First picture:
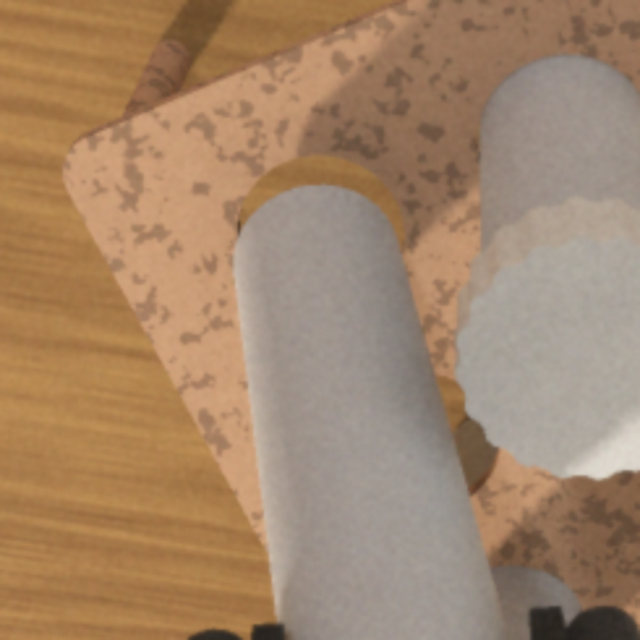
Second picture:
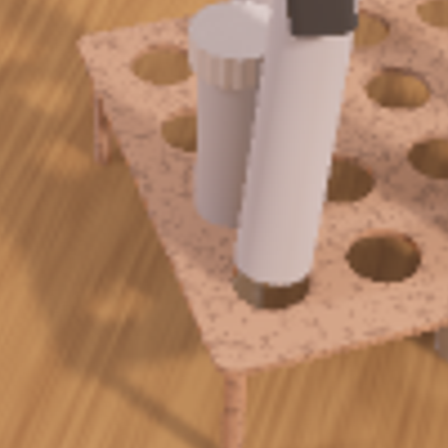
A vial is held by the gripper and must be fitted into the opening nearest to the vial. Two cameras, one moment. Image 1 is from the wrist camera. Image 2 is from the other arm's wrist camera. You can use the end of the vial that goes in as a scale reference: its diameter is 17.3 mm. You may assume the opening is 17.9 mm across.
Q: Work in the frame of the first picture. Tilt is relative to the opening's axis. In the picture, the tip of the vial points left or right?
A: left

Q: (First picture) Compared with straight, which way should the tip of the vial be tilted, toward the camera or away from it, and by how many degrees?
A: Away from the camera, 3°
